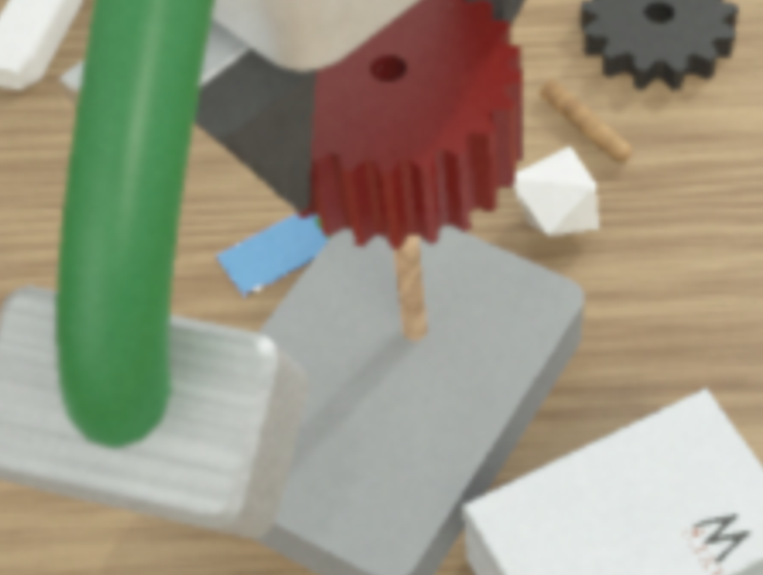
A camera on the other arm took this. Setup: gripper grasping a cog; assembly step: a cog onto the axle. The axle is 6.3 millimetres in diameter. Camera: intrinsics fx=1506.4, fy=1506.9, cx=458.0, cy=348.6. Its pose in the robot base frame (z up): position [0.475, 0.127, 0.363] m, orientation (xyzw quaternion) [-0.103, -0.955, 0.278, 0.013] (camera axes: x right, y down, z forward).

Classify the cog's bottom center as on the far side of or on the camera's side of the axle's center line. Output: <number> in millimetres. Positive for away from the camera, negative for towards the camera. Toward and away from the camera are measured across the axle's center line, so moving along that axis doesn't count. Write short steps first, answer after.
Bottom at (397, 148), axle at (405, 238)
Gap along the axis ≈ 35.6 mm
Pushed straight on, it lands at (408, 248)
Its miss has a component of 10.3 px towards the camera
Scale that way ≈ 3.5 px/mm
Offset = 10.3 / 3.5 = 2.9 mm
Answer: -2.9

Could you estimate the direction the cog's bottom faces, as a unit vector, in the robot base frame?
[-0.01, 0.01, -1.00]

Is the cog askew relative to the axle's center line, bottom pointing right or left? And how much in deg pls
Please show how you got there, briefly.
Bottom at (397, 148)
20 mm back along its center line: (390, 82)
If it were straight, that would be at (391, 83)
The difference has a component of 1.1 px left
At about 5.04 px/mm, that's 1.1 / 5.04 = 0.2 mm
Its top leans asin(0.2 / 20) = 1° that way, so its bottom points right
Answer: Right, 1 degree

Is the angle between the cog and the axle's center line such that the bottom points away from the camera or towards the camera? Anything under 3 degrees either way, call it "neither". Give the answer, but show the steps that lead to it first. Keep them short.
If it were straight, the cog would be seen about 40° from end-on
It's seen about 41° from end-on
Its top leans 41 - 40 = 1° away from the camera, so its bottom points towards the camera
Answer: neither

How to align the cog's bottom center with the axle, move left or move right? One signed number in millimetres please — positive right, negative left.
-0.4
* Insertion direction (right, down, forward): [0.03, 0.53, 0.85]
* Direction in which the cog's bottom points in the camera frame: [0.04, 0.54, 0.84]
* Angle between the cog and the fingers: 1 degree
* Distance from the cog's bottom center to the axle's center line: 3.0 mm
